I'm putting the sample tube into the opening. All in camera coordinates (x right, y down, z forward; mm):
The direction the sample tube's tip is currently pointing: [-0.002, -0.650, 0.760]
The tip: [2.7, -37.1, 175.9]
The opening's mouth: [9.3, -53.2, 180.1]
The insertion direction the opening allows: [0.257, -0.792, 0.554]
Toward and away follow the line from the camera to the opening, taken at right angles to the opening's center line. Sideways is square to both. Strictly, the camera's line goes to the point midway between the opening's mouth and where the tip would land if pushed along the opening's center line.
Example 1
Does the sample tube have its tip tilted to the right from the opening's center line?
No

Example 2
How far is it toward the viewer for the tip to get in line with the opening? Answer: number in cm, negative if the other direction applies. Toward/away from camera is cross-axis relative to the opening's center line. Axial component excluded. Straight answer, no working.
0.62

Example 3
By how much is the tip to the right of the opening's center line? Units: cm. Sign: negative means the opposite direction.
-0.09

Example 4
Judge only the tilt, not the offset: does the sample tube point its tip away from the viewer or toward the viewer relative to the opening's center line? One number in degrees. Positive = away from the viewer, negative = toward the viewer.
18
